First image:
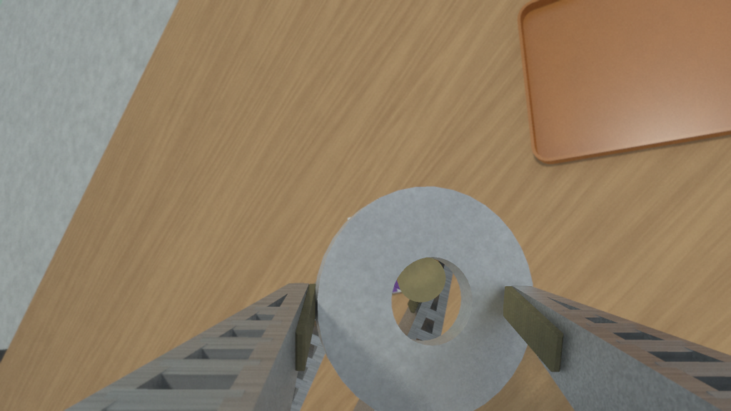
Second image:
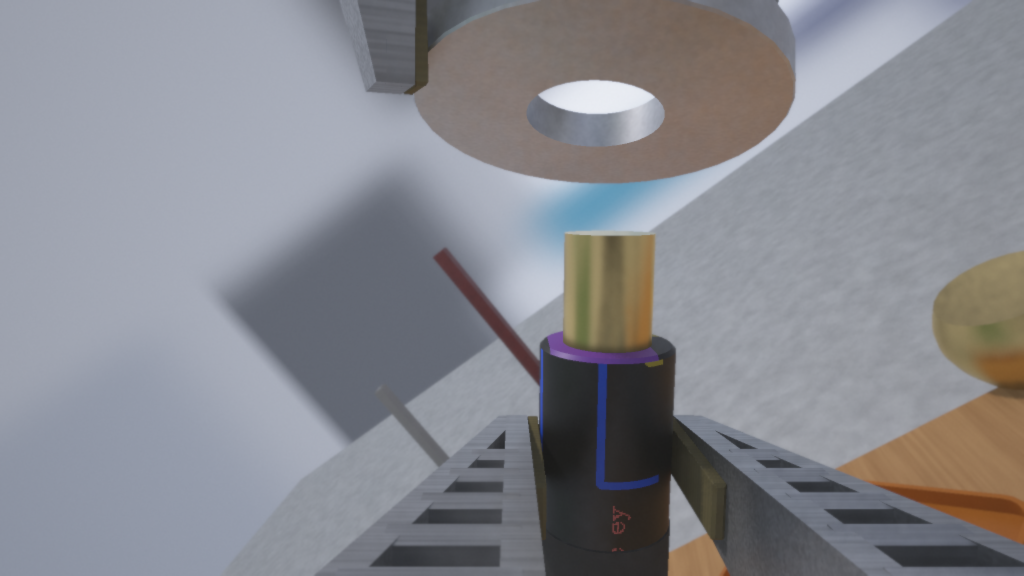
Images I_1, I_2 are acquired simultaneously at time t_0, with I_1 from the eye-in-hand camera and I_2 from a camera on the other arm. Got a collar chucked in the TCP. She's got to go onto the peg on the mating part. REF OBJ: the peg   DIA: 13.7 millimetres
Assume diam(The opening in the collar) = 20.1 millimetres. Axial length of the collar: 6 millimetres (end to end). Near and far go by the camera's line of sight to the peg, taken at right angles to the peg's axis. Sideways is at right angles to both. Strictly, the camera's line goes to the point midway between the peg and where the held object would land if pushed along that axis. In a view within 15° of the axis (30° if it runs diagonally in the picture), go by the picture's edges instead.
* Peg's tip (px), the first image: (421, 279)
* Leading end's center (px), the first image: (423, 298)
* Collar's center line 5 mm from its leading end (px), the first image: (431, 300)
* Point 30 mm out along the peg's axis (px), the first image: (445, 325)
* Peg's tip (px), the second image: (609, 232)
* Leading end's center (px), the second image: (594, 117)
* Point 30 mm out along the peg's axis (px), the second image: (614, 23)
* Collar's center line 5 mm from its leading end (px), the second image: (596, 86)
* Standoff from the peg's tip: 17.0 mm
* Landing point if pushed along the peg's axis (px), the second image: (592, 233)
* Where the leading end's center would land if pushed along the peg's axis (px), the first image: (413, 275)

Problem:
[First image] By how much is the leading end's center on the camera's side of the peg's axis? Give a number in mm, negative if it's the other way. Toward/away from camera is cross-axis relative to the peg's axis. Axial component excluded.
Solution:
+2.0

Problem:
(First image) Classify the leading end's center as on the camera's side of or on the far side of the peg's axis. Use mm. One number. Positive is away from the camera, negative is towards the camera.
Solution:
-2.0

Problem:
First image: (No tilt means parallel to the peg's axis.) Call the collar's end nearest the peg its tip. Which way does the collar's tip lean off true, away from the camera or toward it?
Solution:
Away

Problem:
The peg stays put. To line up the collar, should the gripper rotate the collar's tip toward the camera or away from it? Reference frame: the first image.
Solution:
Rotate the tip 9° toward the camera.

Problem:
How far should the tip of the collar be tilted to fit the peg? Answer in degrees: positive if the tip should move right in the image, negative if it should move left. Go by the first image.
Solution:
+18°

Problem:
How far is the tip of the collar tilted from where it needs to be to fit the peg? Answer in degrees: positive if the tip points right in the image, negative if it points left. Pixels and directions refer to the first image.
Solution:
-18°
